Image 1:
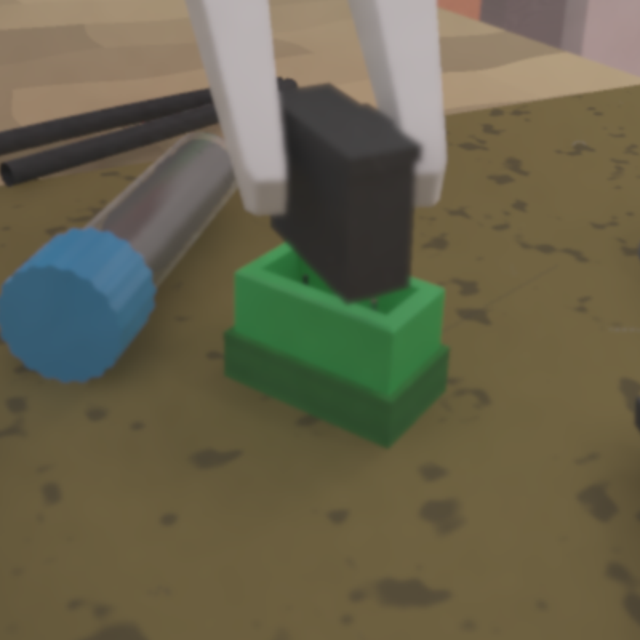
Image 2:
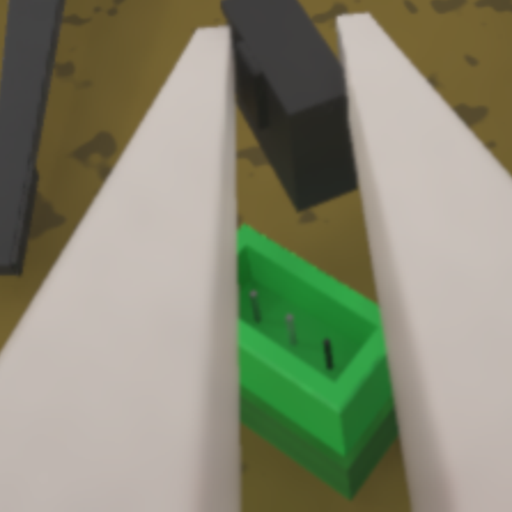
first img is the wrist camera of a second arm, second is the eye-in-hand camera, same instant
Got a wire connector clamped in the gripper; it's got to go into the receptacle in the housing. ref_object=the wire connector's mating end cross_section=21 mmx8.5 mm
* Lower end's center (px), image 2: [294, 146]

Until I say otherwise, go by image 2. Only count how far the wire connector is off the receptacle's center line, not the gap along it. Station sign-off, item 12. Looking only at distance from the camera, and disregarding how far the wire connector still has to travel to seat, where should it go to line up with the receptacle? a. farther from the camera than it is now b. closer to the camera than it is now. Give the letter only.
b

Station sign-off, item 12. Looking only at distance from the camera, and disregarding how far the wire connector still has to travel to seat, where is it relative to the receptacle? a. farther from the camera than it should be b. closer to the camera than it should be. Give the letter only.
a

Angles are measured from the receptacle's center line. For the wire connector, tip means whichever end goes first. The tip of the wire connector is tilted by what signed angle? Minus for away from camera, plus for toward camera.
+2°

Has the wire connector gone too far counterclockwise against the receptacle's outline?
No

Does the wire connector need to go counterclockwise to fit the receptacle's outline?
Yes
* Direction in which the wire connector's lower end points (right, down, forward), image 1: [-0.03, 0.92, 0.40]
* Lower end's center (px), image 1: [336, 257]
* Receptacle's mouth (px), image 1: [339, 278]

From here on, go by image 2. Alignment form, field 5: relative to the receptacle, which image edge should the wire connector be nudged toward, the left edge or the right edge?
Left edge

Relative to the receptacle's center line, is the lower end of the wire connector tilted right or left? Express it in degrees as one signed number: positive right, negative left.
-2

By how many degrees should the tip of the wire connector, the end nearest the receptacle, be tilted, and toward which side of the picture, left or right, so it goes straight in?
2° to the right
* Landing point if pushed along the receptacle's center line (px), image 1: [333, 340]
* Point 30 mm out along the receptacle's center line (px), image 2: [264, 154]
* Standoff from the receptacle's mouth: 12 mm
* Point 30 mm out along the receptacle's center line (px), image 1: [348, 79]
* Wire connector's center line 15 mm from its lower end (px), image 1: [338, 145]
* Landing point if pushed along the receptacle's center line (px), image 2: [302, 204]

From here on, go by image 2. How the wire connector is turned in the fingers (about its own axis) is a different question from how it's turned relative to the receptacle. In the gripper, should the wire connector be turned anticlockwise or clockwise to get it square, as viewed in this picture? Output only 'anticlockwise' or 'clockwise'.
clockwise

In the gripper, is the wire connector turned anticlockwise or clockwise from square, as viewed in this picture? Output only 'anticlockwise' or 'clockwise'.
anticlockwise
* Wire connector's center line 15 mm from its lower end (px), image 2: [287, 63]
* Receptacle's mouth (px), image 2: [288, 310]

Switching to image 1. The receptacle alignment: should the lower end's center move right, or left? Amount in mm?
Right, 1 mm
